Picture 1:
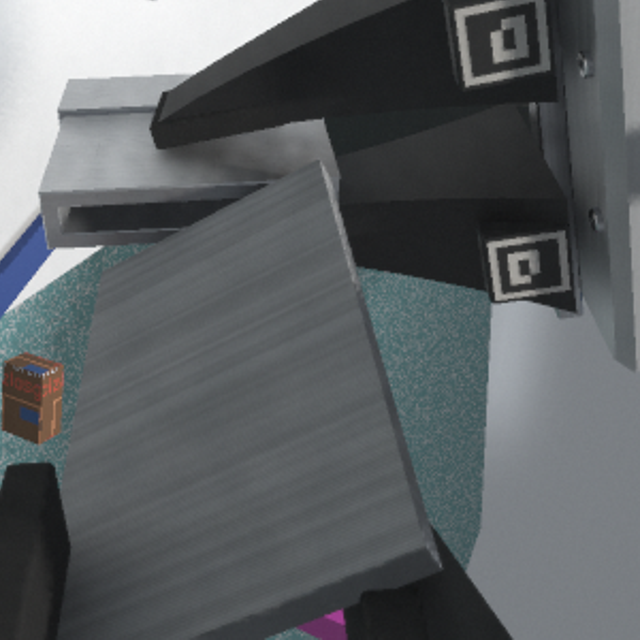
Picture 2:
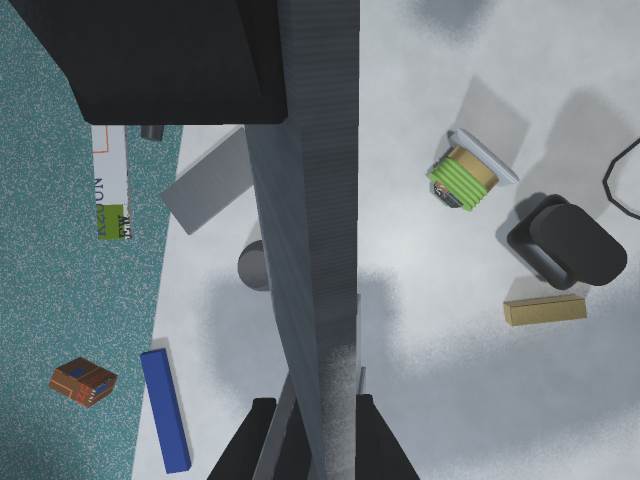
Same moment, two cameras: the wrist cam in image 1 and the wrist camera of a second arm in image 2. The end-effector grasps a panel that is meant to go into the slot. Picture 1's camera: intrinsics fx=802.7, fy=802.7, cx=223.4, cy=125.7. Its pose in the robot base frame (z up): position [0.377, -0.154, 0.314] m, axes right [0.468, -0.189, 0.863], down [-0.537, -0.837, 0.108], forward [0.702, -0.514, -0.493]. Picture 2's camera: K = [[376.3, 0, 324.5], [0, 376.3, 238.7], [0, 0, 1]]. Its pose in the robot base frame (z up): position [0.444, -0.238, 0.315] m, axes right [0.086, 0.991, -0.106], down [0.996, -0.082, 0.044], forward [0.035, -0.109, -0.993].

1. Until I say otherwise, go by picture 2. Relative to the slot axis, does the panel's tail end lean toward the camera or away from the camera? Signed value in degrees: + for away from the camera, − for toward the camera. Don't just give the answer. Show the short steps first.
If it were straight, the panel would be seen about 36° from end-on
It's seen about 36° from end-on
Its tail end leans 36 - 36 = 0°
Answer: 0
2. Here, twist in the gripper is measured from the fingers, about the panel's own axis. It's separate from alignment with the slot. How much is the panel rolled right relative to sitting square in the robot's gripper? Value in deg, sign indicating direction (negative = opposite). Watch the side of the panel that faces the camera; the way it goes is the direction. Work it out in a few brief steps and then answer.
Across its tip, its midline runs from (294, 390) to (313, 384)
Square in the fingers, that would run from (294, 385) to (314, 388)
So it's rolled about 28° right
Answer: 28
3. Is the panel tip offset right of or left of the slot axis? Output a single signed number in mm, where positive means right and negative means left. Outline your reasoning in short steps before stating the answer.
Tip at (304, 387), slot at (315, 376)
Gap along the axis ≈ 1.5 mm
Pushed straight in, it lands at (304, 391)
Its miss has a component of 12.7 px left
Scale that way ≈ 4.39 px/mm
Offset = 12.7 / 4.39 = 2.9 mm
Answer: -2.9
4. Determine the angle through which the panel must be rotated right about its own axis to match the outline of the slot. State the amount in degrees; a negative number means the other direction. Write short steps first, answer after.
Across its tip, its midline runs from (294, 390) to (313, 384)
Matched to the slot, that would run from (294, 385) to (314, 388)
So it's rolled about 28° right
Answer: -28
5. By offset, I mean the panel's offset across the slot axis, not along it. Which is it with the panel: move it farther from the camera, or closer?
Move it farther from the camera, 3.4 mm.
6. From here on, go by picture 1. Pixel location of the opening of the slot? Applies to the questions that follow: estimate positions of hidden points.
(191, 214)
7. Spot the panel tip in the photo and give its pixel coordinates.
(212, 224)
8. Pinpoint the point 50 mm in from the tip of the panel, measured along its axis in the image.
(216, 411)
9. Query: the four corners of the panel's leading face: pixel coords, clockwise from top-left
(101, 271), (318, 158), (329, 175), (113, 286)
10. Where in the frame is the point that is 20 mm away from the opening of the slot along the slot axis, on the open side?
(190, 275)
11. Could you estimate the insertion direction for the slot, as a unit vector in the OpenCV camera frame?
[-0.03, -0.45, 0.89]
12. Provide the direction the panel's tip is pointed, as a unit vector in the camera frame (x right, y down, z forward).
[-0.02, -0.44, 0.90]
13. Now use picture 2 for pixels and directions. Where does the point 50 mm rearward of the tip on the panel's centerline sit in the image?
(281, 179)
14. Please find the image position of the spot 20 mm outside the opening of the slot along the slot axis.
(309, 313)
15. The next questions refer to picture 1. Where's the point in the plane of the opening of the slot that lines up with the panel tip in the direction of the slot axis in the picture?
(212, 220)
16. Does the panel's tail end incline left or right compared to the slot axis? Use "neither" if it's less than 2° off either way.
neither
